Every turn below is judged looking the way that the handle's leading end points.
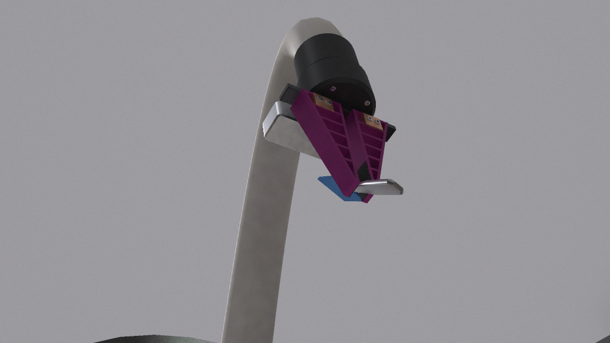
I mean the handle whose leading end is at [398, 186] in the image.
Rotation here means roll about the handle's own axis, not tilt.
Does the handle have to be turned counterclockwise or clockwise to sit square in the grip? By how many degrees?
20° clockwise
